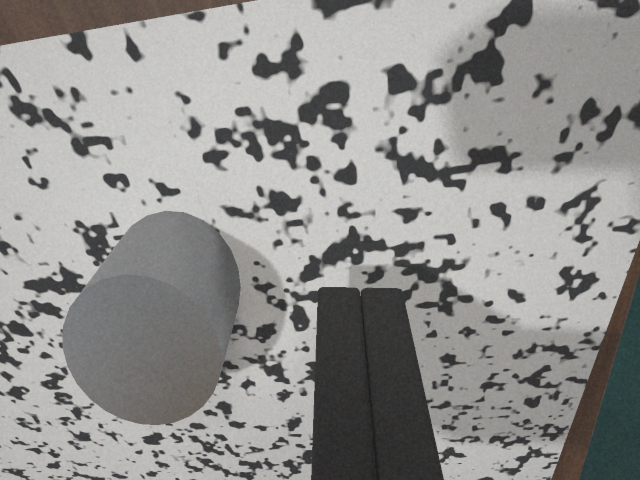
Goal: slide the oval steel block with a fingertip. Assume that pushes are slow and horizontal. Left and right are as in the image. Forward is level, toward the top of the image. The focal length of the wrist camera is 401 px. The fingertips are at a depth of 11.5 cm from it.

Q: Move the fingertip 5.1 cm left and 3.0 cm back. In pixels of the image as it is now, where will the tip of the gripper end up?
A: (200, 368)

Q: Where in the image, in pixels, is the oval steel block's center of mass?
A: (161, 323)

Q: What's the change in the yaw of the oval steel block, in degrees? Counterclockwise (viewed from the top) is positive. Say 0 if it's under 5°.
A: -31
